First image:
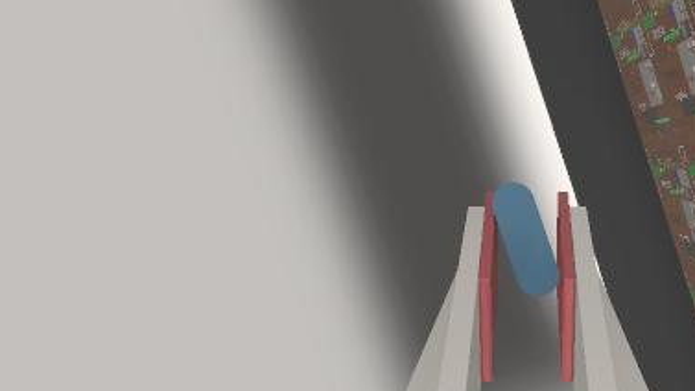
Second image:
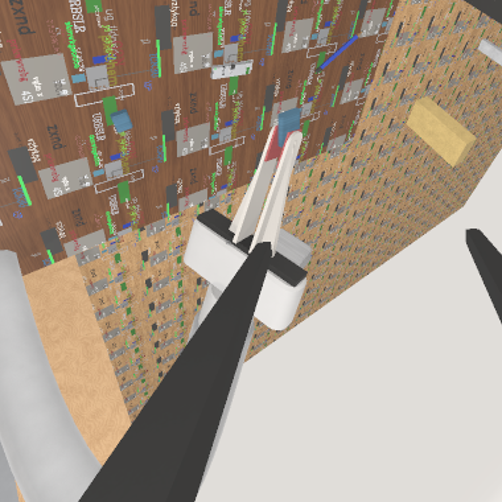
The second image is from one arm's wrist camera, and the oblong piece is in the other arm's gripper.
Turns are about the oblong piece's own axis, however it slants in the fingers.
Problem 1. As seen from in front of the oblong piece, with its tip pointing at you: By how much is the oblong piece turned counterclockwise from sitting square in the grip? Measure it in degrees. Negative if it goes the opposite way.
-19.0
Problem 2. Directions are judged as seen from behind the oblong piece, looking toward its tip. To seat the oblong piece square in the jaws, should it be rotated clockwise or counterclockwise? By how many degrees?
clockwise, 19.0°
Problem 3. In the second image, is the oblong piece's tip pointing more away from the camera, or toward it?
toward
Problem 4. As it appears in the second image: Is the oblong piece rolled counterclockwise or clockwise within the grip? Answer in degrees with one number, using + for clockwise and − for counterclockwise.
19.0
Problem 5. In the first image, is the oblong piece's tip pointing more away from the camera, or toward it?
away
